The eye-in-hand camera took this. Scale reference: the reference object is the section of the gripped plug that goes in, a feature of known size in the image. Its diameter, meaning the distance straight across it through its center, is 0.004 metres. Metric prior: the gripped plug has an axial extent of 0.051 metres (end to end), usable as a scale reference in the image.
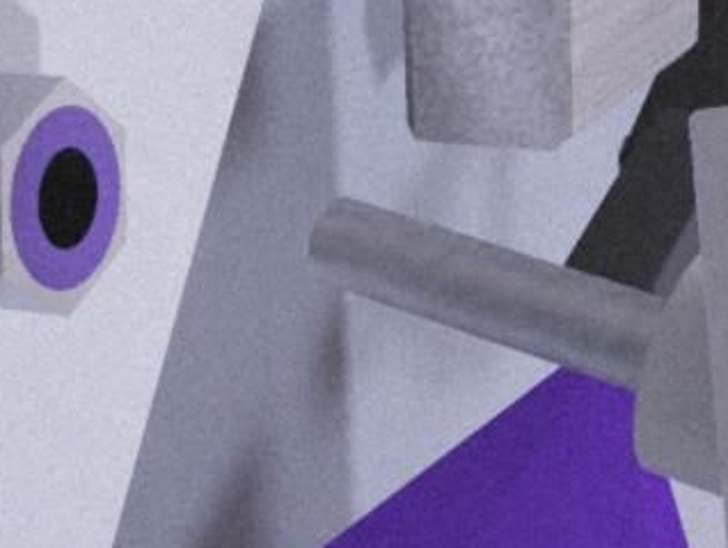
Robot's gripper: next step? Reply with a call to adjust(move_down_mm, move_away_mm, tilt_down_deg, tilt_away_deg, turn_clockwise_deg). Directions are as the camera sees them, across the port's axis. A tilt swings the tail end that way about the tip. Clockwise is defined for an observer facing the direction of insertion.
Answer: adjust(-0.5, -3.0, -11, 6, 0)
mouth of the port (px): (67, 198)
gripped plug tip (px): (323, 235)
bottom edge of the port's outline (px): (62, 249)
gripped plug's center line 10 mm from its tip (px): (516, 300)
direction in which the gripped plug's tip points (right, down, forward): [-0.87, -0.28, 0.41]
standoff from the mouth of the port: 11.4 mm
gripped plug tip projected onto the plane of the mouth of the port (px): (103, 213)
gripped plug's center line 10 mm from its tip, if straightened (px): (533, 256)
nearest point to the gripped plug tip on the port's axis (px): (294, 220)
